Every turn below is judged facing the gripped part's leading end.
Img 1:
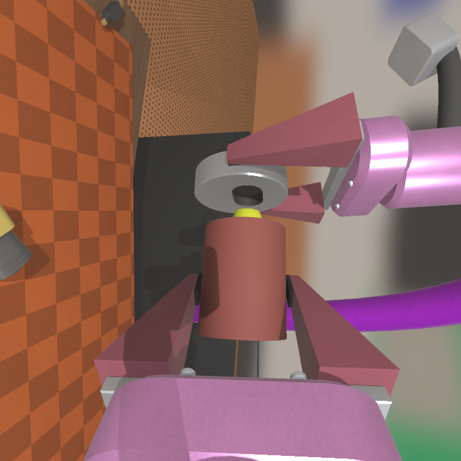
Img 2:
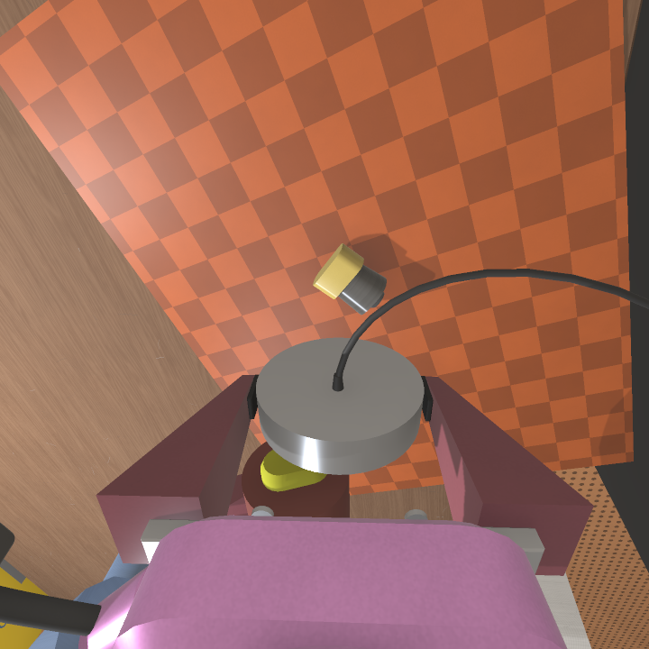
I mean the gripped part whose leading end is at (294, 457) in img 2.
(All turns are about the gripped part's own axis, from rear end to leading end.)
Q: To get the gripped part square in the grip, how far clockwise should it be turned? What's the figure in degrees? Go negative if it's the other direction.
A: 11

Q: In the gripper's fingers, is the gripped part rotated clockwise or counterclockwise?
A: Counterclockwise
